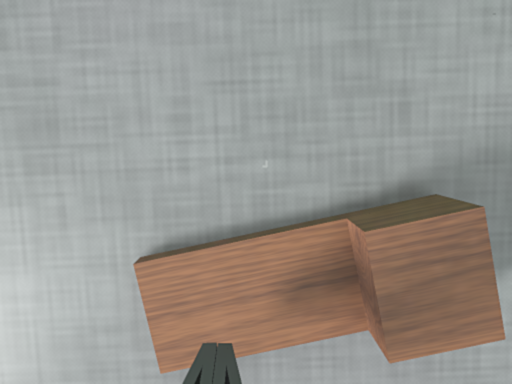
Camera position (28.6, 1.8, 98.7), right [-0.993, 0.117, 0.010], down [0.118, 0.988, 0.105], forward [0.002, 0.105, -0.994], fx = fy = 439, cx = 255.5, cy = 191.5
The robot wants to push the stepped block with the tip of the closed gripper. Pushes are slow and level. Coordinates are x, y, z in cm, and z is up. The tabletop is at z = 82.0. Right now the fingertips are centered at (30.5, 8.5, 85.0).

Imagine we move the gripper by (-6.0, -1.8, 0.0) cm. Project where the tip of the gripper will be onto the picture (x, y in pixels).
(397, 281)

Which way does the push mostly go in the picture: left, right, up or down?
right

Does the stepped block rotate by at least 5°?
No.

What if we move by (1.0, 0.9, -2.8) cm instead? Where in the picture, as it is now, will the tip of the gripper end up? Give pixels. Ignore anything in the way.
(201, 347)

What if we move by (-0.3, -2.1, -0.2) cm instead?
(220, 292)

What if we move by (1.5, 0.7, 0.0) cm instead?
(175, 383)
